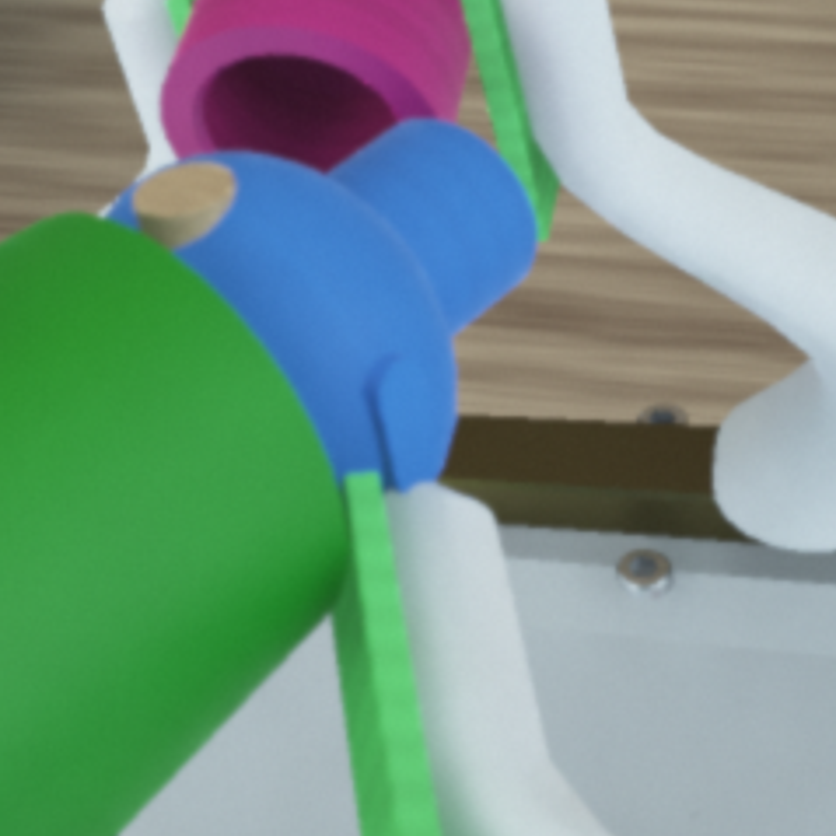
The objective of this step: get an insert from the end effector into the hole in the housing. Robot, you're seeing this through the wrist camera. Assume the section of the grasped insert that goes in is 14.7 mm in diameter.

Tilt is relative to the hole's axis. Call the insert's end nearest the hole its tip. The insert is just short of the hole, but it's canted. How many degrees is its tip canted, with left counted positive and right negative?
-30°

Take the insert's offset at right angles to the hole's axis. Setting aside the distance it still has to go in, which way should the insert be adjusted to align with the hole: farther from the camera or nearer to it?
Farther

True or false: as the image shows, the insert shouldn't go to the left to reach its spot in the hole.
False

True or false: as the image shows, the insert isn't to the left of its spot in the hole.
True

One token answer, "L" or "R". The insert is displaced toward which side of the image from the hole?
R

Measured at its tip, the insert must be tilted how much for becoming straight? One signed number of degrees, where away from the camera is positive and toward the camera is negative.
-2°
